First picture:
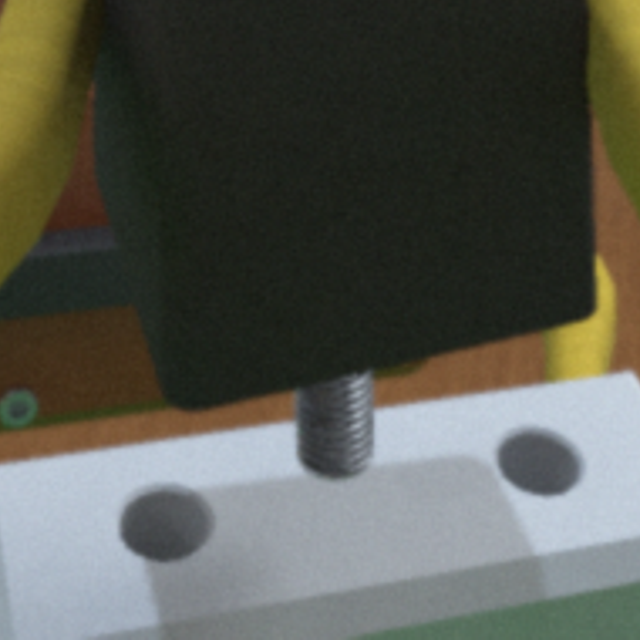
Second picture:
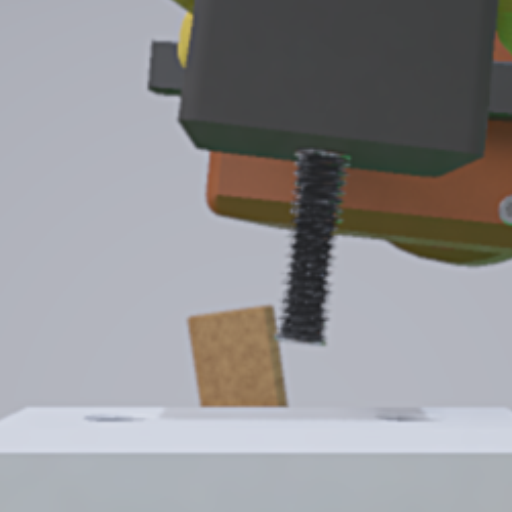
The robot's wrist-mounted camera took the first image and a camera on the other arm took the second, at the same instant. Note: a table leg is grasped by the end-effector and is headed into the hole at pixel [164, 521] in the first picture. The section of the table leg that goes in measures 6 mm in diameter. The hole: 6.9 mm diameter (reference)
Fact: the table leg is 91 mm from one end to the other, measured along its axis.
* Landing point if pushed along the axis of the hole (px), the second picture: [300, 413]
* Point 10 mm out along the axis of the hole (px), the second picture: [413, 323]
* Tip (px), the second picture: [300, 342]
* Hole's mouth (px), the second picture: [410, 417]
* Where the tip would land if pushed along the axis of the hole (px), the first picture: [325, 531]
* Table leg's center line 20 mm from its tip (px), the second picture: [323, 154]
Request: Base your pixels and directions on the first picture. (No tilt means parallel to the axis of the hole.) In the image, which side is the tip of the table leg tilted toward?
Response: Right
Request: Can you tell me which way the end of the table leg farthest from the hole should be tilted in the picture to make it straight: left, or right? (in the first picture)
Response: Right
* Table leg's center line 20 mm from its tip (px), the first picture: [329, 232]
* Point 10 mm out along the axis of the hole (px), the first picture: [172, 419]
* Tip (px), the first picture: [335, 453]
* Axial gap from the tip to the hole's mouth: 7.8 mm
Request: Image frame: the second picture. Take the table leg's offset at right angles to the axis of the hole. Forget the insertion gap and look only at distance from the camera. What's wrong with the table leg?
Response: Too far from the camera.
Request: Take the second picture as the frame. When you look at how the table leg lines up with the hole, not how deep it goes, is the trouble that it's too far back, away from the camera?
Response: Yes
